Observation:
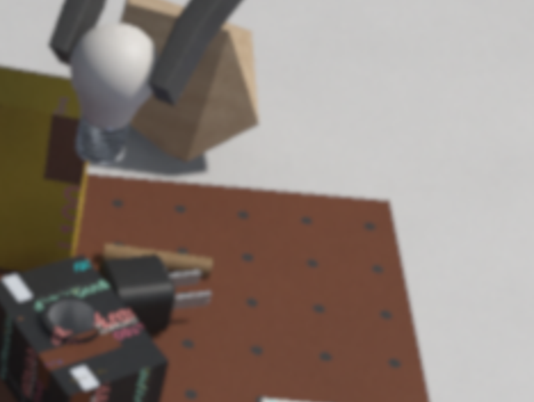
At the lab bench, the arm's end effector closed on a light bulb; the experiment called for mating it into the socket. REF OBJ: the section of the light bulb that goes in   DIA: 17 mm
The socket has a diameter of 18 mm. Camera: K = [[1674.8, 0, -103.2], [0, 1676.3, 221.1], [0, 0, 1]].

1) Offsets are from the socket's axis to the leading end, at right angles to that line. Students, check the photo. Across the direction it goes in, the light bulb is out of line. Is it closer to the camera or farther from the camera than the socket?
Closer
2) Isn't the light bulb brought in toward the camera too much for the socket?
Yes
